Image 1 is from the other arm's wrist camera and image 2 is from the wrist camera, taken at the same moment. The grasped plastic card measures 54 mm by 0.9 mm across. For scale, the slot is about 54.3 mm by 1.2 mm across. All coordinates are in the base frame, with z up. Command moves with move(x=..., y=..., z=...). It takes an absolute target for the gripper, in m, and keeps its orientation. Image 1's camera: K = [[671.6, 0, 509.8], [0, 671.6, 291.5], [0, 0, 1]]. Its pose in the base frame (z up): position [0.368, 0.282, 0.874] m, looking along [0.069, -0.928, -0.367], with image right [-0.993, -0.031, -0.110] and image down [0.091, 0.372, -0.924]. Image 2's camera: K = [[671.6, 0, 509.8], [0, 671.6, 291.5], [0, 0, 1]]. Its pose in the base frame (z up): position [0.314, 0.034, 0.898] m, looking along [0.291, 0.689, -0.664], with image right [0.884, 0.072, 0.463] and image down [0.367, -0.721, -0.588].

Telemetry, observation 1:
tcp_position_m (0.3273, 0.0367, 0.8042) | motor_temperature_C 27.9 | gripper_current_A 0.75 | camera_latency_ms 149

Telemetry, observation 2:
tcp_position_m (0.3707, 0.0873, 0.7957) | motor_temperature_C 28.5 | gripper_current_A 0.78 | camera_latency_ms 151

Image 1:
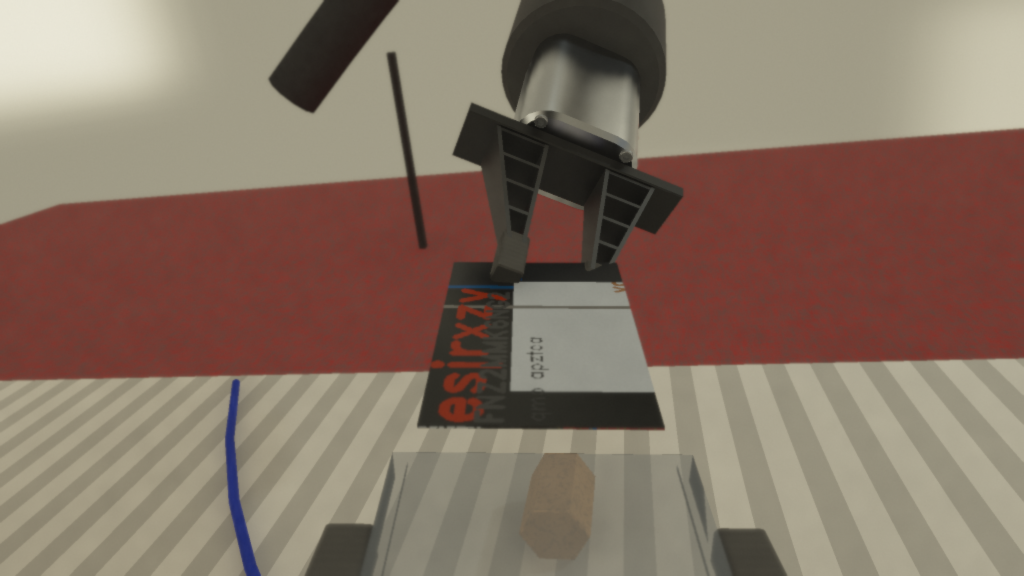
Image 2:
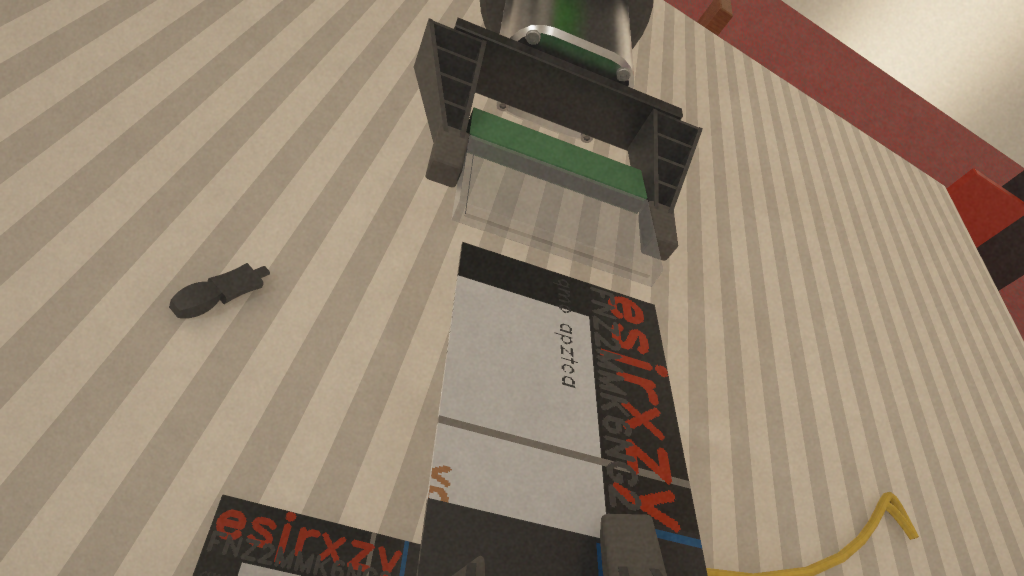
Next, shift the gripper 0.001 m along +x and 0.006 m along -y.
move(x=0.3717, y=0.0813, z=0.7957)
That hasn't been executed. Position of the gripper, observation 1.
(0.3273, 0.0367, 0.8042)
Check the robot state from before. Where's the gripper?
(0.3707, 0.0873, 0.7957)
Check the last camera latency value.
151 ms
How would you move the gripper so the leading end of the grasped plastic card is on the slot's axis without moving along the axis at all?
move(x=0.3707, y=0.0873, z=0.7958)
